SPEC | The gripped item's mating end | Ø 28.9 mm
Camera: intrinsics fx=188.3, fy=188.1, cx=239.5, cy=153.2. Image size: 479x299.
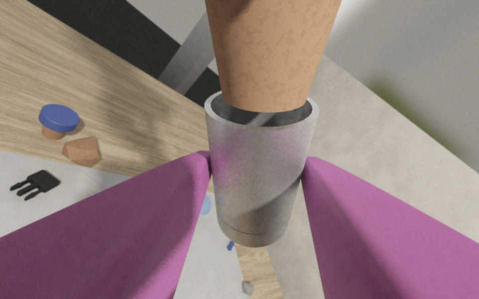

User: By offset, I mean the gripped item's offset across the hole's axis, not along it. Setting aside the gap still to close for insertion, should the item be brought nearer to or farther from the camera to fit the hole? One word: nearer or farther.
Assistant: farther

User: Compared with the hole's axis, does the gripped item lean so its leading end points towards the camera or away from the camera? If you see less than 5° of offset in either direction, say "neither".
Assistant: neither

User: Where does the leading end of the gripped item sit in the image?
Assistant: [263, 96]

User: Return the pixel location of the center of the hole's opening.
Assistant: [260, 102]

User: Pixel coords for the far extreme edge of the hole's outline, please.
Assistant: [262, 87]

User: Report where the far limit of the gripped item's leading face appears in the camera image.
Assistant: [264, 84]

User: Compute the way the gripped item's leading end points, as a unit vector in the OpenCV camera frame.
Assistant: [0.00, 0.81, 0.58]

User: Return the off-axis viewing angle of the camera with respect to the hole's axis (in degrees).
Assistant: 69°

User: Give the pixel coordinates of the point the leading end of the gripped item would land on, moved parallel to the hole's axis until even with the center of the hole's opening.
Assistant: [262, 105]
